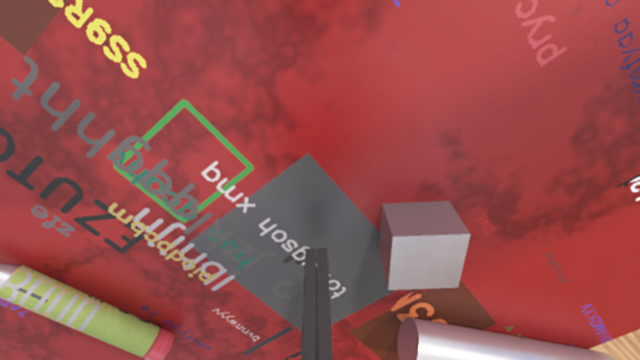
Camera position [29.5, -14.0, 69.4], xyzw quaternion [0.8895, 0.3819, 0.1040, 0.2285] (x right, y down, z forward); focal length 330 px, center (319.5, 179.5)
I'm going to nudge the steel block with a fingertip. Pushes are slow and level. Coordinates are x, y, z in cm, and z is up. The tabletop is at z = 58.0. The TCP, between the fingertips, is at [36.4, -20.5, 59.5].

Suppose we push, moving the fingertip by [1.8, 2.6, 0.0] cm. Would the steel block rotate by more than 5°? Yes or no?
No
